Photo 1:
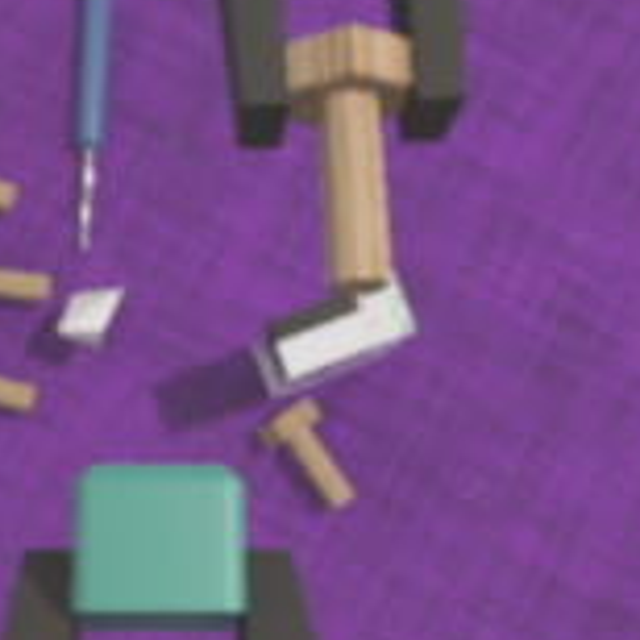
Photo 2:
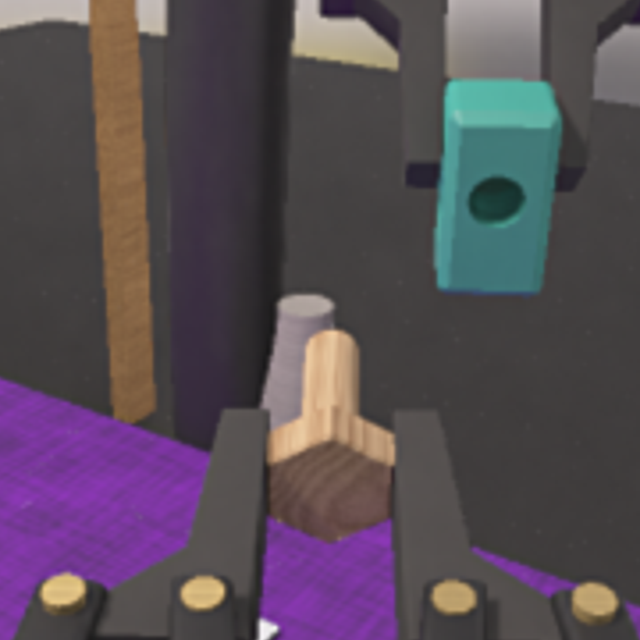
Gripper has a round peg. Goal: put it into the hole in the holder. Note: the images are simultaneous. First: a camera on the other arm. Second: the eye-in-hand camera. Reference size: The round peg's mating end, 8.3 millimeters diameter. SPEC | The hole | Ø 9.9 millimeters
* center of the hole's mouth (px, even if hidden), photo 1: (160, 486)
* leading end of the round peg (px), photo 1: (359, 287)
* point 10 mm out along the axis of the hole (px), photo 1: (160, 405)
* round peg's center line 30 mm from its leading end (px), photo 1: (344, 78)
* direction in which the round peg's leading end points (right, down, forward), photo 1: [0.04, 0.98, -0.18]
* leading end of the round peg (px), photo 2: (331, 352)
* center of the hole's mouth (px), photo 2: (496, 202)
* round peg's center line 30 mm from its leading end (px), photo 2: (330, 477)
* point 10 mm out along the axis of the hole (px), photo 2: (501, 229)
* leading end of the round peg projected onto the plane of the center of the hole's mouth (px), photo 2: (340, 261)
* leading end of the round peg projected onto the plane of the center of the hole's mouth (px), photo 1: (365, 503)

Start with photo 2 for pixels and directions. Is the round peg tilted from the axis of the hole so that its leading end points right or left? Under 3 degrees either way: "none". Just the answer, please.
none

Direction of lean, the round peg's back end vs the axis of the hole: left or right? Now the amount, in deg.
right, 2 degrees

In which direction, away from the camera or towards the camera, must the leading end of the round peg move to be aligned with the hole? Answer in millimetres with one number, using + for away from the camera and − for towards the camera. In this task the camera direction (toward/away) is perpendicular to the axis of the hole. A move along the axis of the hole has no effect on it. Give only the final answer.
-10.7

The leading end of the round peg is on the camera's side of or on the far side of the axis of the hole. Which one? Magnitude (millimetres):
far side, 10.7 mm

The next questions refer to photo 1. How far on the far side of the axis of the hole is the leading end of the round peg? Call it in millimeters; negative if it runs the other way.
14.8

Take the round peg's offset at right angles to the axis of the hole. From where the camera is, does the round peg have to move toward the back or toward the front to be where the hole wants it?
front
